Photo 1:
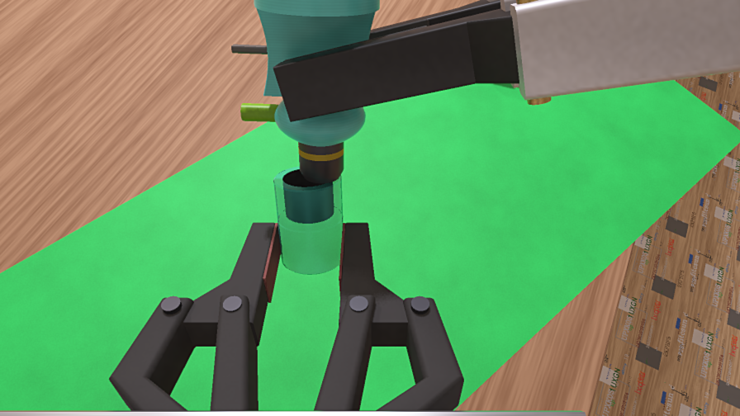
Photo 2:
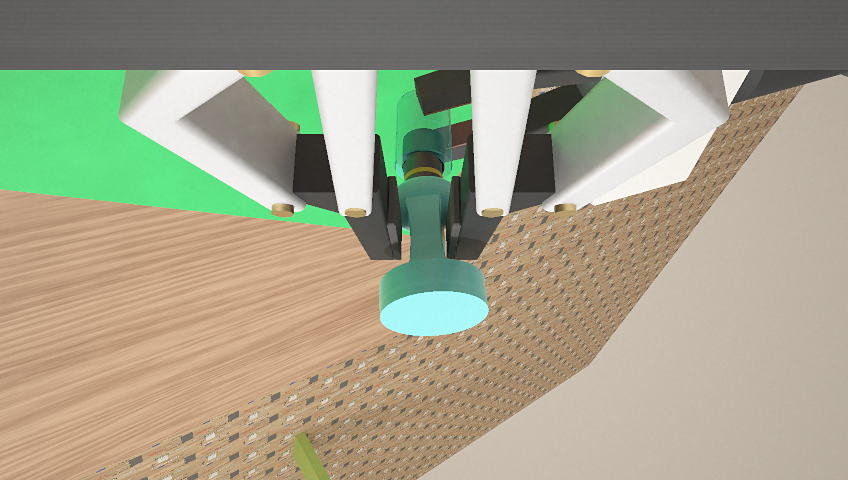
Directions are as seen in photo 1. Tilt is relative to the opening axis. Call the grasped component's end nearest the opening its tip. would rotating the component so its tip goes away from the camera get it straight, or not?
no
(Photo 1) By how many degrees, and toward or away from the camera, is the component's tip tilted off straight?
4 degrees, away from the camera.
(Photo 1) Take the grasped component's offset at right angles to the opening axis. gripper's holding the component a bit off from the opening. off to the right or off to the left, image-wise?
to the right
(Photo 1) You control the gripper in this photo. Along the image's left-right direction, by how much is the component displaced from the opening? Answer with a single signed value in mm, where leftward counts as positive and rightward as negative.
-4 mm
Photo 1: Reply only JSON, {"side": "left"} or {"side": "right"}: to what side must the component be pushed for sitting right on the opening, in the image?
{"side": "left"}
